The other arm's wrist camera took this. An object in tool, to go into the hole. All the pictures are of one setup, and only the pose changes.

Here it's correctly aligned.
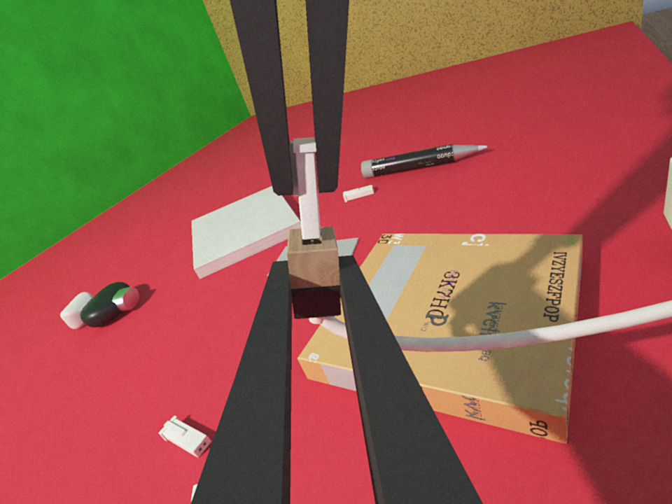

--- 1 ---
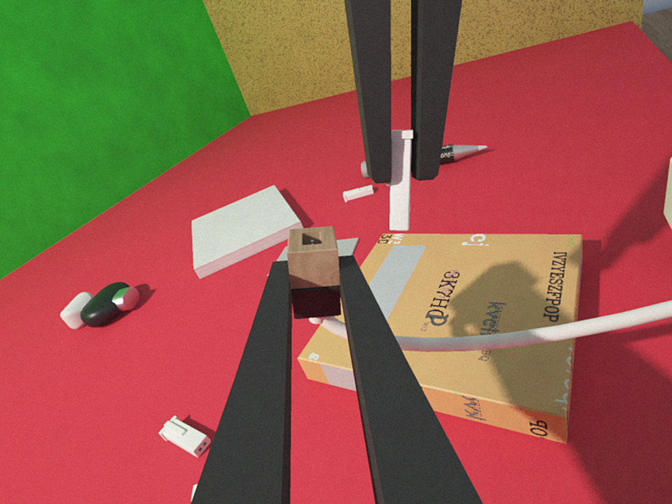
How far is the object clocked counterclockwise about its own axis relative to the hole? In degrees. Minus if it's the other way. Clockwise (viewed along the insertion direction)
-14.9

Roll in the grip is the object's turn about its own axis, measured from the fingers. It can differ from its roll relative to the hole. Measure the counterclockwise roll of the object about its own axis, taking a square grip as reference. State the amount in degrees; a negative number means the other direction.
-14.8

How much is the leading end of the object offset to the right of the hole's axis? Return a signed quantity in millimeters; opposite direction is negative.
+27

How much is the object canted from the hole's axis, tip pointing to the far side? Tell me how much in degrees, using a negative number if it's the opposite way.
-7.3
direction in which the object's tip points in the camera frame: [0.03, 0.95, 0.31]

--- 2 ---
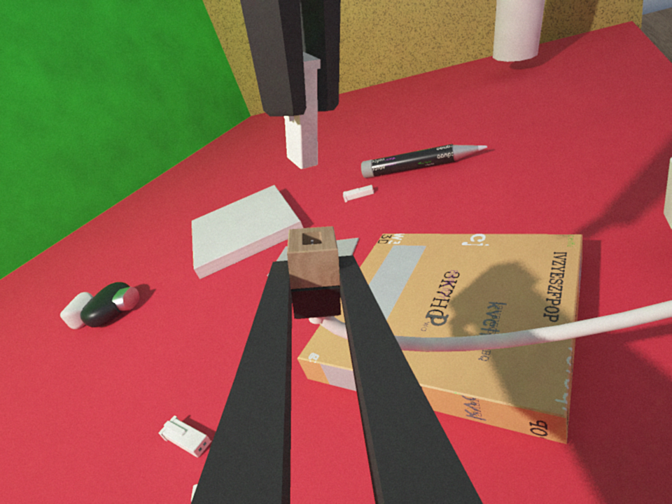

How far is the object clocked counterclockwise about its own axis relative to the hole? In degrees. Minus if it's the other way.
+27.4

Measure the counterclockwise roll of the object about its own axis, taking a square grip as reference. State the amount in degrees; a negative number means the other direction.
-24.5

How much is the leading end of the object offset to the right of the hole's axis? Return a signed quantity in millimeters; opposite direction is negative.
-1

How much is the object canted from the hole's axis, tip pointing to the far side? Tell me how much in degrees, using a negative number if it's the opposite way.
+13.8
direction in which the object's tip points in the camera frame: [-0.02, 0.78, 0.63]

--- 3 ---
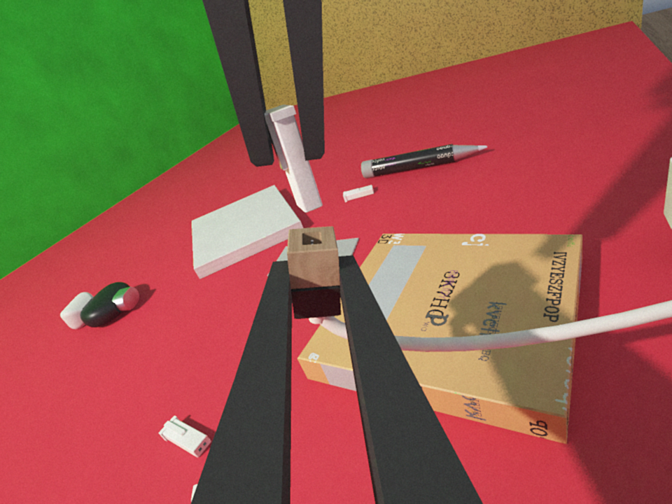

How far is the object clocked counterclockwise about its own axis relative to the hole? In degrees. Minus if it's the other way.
+16.8

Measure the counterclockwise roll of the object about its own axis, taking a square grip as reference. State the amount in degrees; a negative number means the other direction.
+16.8

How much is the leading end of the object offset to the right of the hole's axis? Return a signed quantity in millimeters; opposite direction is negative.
0

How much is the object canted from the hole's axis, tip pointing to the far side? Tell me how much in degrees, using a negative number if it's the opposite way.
+1.6
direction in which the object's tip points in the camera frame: [0.27, 0.85, 0.45]
